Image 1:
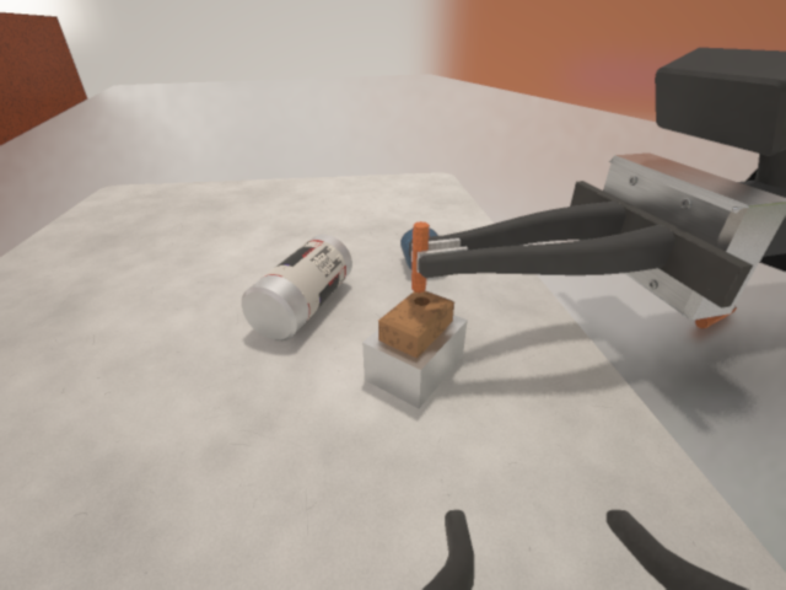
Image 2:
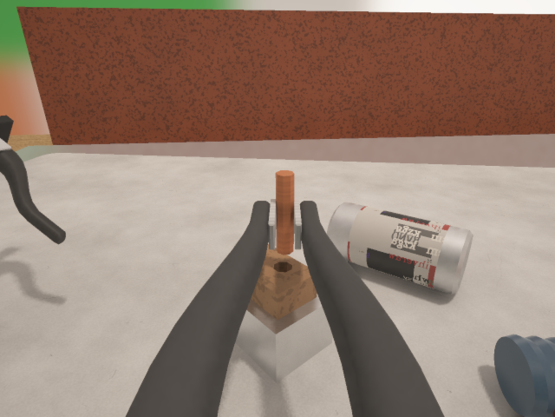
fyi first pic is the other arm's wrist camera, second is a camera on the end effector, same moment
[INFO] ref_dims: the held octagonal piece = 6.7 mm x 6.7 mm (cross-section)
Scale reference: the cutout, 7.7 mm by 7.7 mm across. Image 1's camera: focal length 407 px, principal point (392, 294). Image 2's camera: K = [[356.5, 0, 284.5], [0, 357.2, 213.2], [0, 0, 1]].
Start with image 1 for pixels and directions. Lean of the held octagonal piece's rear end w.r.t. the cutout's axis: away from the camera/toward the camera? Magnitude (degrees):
Toward, 0.1°
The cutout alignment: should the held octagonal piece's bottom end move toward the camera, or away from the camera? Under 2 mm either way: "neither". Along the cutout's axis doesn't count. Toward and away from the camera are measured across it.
neither
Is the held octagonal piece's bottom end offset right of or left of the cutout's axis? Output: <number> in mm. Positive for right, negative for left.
-1.9
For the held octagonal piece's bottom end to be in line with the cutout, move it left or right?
Right
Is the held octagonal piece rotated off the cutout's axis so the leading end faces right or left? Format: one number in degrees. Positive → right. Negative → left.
0.0
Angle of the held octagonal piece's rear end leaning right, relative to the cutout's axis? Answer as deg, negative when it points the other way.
0.0
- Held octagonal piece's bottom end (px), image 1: (418, 289)
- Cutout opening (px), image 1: (422, 301)
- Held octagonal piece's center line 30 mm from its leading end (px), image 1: (421, 232)
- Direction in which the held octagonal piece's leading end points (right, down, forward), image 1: [0.00, 0.84, 0.55]
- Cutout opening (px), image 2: (282, 266)
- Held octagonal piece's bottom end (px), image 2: (284, 250)
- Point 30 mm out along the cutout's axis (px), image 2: (282, 199)
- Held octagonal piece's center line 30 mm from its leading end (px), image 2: (284, 181)
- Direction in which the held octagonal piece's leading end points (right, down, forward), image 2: [0.00, 0.91, 0.41]
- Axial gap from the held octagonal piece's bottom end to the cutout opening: 6.6 mm
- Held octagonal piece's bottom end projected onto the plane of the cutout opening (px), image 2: (284, 264)
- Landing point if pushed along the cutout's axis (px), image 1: (418, 300)
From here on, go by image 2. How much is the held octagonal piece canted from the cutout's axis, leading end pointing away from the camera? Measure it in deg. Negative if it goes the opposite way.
0.0
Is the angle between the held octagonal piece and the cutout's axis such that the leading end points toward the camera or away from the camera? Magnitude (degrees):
0.0°
